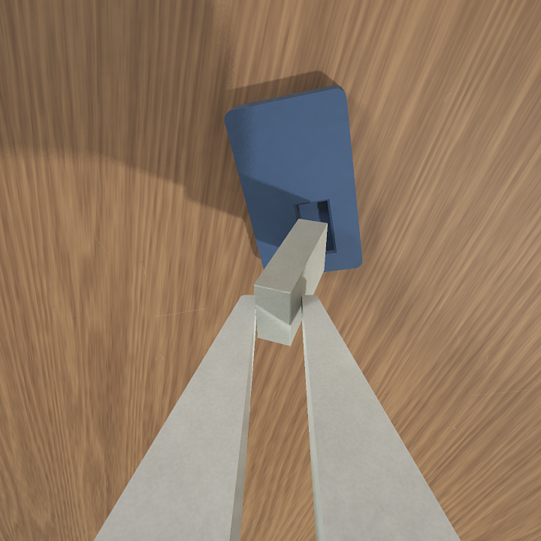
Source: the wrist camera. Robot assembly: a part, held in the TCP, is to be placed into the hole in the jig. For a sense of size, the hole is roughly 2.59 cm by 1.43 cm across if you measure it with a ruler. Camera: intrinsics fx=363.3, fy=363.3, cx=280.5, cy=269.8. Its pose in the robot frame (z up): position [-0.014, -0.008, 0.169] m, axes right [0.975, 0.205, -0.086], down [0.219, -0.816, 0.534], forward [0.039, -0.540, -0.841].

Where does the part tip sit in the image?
[312, 244]
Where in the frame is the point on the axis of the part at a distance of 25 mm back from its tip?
[295, 275]
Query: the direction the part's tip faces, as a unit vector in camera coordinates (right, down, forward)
[0.33, -0.54, 0.77]
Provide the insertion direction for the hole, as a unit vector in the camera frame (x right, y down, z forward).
[0.09, -0.53, 0.84]
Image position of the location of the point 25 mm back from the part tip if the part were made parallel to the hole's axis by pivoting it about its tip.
[311, 275]
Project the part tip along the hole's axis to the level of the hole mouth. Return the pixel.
[312, 234]
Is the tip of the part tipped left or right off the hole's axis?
Right
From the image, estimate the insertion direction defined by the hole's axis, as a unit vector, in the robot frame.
[0.00, 0.00, -1.00]
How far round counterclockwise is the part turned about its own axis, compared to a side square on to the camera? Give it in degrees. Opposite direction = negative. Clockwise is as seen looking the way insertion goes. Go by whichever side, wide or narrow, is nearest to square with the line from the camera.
22
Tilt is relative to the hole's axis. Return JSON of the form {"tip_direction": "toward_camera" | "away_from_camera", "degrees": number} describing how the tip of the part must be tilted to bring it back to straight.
{"tip_direction": "away_from_camera", "degrees": 2}
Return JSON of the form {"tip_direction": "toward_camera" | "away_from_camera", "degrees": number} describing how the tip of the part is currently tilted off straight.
{"tip_direction": "toward_camera", "degrees": 2}
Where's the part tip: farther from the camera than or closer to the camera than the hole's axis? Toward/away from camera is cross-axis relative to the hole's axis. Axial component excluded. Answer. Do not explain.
Farther
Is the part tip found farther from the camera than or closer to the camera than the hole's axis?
Farther
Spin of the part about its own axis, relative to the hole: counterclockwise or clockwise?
Clockwise
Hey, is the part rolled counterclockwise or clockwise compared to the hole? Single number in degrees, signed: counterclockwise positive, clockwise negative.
-12
